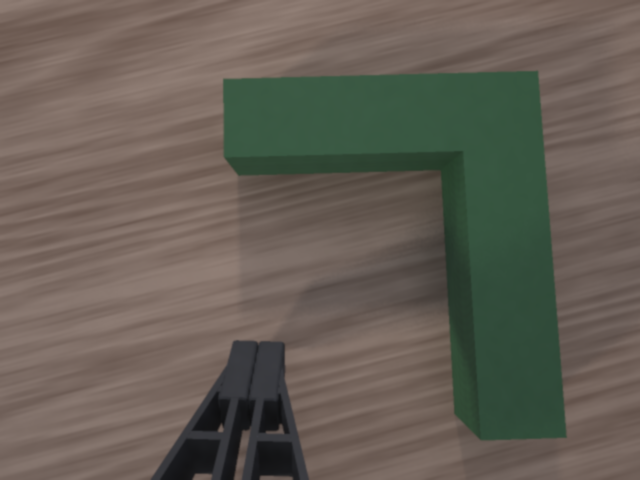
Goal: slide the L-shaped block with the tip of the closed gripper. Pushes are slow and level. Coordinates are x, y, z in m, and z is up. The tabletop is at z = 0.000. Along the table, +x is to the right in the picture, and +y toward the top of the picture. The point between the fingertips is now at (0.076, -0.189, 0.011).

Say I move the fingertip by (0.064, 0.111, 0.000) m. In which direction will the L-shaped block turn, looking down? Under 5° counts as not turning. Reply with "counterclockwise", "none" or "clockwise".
clockwise

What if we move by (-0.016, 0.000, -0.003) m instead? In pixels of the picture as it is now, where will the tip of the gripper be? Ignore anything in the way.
(215, 355)
